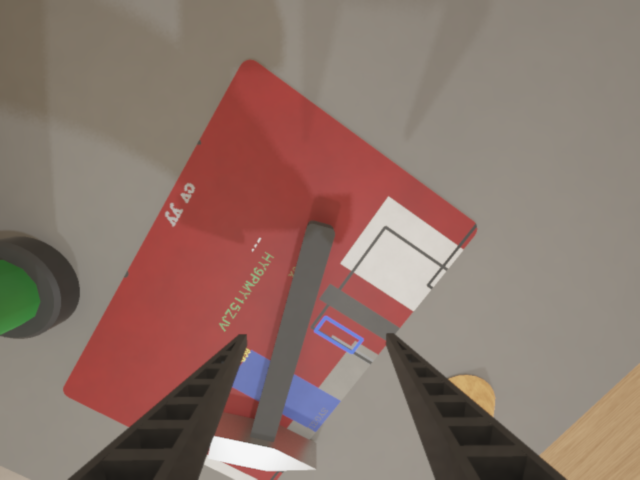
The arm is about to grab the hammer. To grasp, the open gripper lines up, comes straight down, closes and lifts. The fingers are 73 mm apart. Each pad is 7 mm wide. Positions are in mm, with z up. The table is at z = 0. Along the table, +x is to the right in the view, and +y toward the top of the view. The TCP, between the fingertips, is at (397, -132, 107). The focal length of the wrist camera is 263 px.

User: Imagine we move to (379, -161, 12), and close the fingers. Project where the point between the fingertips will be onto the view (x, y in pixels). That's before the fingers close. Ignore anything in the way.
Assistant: (296, 306)

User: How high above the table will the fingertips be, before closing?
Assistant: 12 mm

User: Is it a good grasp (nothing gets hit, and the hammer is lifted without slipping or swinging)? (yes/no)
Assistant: no
